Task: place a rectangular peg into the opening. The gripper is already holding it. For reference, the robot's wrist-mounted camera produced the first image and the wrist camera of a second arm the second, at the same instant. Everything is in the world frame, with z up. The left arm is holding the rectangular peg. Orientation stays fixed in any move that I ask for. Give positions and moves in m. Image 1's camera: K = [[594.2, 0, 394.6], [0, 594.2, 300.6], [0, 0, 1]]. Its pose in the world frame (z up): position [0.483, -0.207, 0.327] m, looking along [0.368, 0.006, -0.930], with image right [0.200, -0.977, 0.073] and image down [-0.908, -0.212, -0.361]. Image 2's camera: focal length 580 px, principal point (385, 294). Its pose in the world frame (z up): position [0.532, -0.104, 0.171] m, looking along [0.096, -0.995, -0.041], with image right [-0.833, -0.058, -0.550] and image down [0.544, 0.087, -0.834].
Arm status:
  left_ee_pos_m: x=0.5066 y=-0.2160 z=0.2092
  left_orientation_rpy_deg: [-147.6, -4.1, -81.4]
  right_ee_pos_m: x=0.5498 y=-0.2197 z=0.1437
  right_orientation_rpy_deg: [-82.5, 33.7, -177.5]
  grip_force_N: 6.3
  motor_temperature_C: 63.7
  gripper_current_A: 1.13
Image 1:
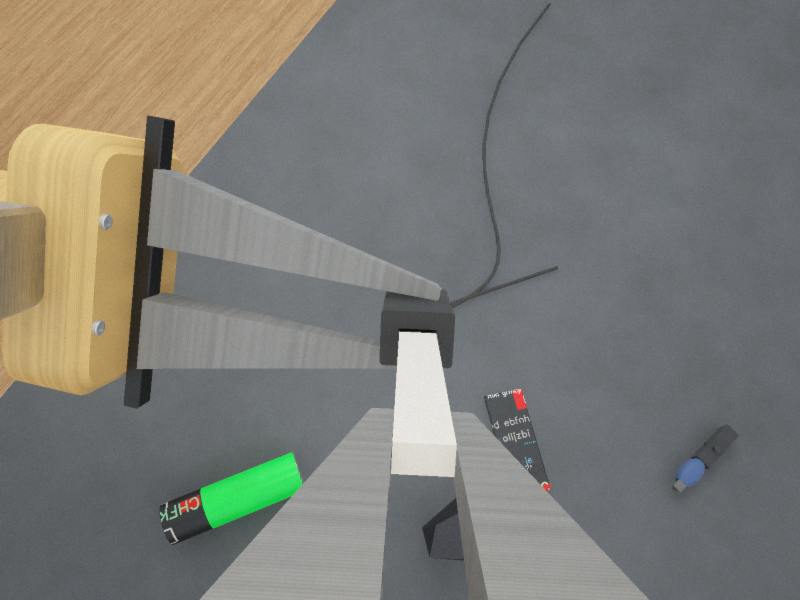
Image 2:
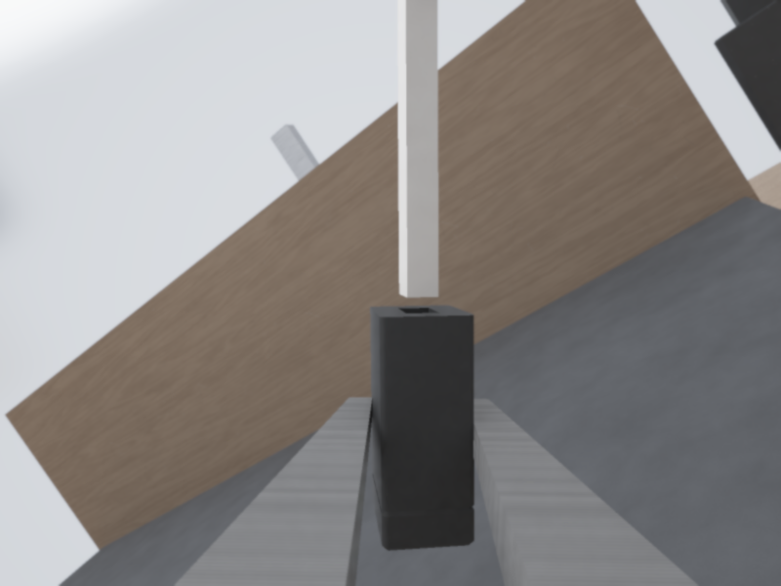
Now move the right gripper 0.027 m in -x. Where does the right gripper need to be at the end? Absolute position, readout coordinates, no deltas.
x=0.5228 y=-0.2197 z=0.1437
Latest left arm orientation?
[-147.6, -4.1, -81.4]
